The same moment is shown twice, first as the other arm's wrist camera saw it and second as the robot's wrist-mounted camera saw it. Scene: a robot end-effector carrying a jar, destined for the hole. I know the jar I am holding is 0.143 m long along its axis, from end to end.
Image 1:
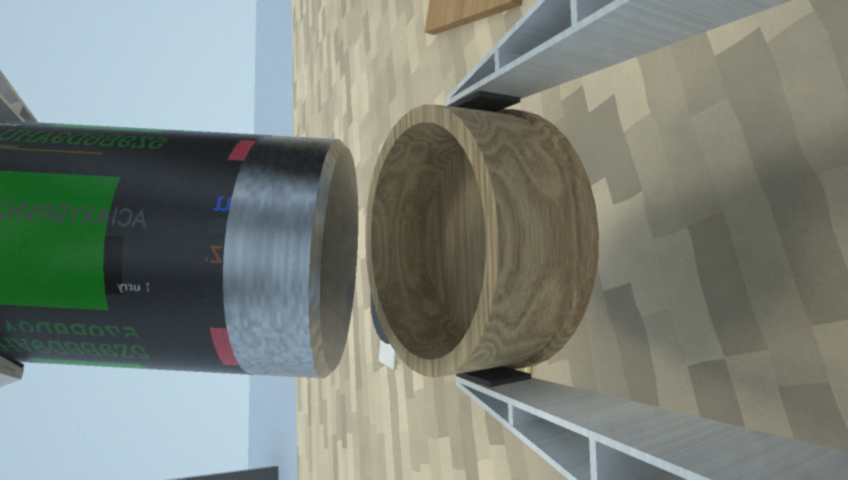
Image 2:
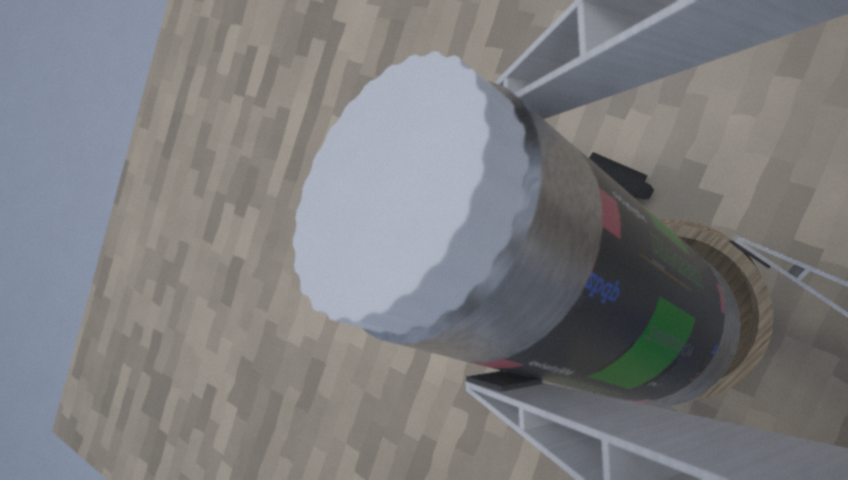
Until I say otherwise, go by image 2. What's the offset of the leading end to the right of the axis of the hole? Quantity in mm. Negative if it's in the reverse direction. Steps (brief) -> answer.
Leading end at [650, 324], hole at [667, 312]
Gap along the axis ≈ 20.5 mm
Pushed straight in, it lands at [653, 314]
Its miss has a component of 13.9 px left
Scale that way ≈ 2.61 px/mm
Offset = 13.9 / 2.61 = 5.3 mm
Answer: -5.3
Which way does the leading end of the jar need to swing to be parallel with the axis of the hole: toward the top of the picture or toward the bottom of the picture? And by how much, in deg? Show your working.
Leading end at [650, 324]
50 mm back along its center line: [589, 292]
If it were straight, that would be at [642, 358]
The difference has a component of 56.2 px toward the top of the picture
At about 3.14 px/mm, that's 56.2 / 3.14 = 17.9 mm
Its rear end leans asin(17.9 / 50) = 21° that way, so its leading end points toward the bottom of the picture
Answer: Up, 21°
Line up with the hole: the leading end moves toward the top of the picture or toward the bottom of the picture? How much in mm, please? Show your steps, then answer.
Leading end at [650, 324], hole at [667, 312]
Gap along the axis ≈ 20.5 mm
Pushed straight in, it lands at [653, 314]
Its miss has a component of 2.5 px toward the bottom of the picture
Scale that way ≈ 2.33 px/mm
Offset = 2.5 / 2.33 = 1.1 mm
Answer: Up, 1.1 mm
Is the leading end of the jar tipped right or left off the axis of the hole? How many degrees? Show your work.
Leading end at [650, 324]
50 mm back along its center line: [589, 292]
If it were straight, that would be at [642, 358]
The difference has a component of 57.3 px left
At about 3.39 px/mm, that's 57.3 / 3.39 = 16.9 mm
Its rear end leans asin(16.9 / 50) = 20° that way, so its leading end points right
Answer: Right, 20°
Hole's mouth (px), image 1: [416, 241]
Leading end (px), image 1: [343, 258]
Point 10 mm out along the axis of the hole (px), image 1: [384, 241]
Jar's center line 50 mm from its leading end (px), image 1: [155, 247]
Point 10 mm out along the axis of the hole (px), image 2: [666, 317]
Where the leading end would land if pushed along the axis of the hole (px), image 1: [411, 255]
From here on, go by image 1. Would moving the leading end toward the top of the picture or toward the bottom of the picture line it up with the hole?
Up
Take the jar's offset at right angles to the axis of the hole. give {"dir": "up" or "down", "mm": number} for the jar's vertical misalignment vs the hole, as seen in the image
{"dir": "down", "mm": 4.0}
